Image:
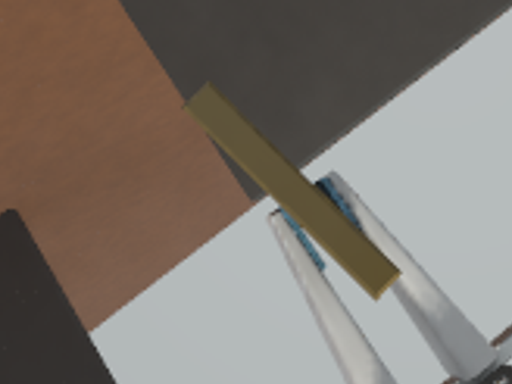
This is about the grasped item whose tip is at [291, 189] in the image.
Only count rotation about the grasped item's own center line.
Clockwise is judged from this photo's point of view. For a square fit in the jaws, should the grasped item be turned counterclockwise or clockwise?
Clockwise

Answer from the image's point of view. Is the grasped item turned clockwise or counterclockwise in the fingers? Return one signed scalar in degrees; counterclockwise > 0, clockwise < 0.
11

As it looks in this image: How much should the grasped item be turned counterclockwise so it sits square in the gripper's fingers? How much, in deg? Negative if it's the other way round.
-11

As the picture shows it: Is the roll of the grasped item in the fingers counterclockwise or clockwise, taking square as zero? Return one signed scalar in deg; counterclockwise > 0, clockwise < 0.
11
